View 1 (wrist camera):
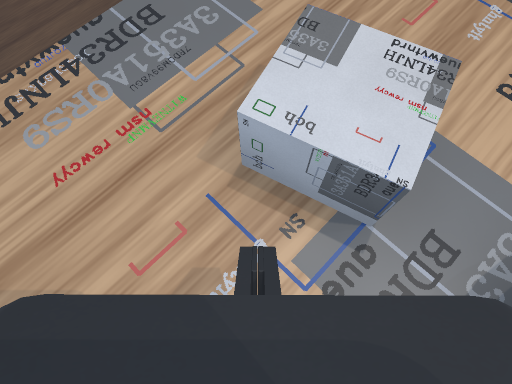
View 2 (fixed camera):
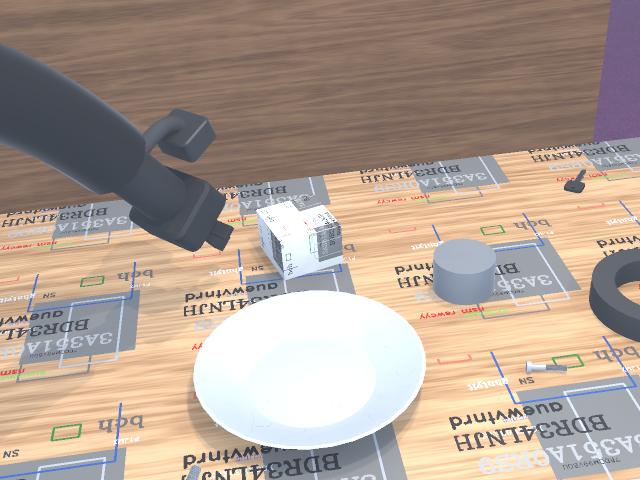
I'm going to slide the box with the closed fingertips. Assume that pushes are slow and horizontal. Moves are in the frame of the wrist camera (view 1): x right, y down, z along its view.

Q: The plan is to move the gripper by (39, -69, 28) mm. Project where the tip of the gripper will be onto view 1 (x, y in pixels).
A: (351, 85)

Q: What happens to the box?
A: It slides along with almost no turn.

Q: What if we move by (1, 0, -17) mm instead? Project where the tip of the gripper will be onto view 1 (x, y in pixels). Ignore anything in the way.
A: (262, 280)

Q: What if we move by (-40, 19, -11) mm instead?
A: (124, 339)
